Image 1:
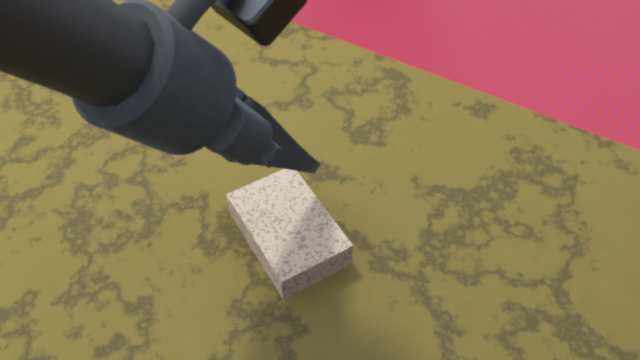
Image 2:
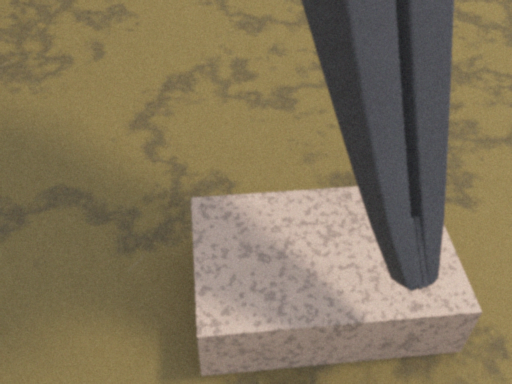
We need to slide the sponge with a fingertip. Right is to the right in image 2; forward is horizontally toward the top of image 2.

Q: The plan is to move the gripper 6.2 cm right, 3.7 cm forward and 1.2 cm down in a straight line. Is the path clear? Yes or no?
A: Yes
